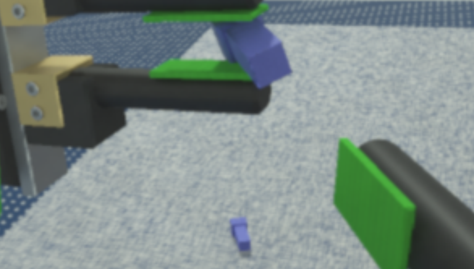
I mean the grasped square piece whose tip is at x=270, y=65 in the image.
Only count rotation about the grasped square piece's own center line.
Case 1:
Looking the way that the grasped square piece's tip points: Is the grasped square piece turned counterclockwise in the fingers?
No

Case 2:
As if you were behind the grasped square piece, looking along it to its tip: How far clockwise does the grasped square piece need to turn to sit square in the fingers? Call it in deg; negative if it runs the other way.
-18

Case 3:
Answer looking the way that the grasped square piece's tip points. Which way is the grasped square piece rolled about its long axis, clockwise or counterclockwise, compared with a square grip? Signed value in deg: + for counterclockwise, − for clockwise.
-18

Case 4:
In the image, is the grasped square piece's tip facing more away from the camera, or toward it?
Toward
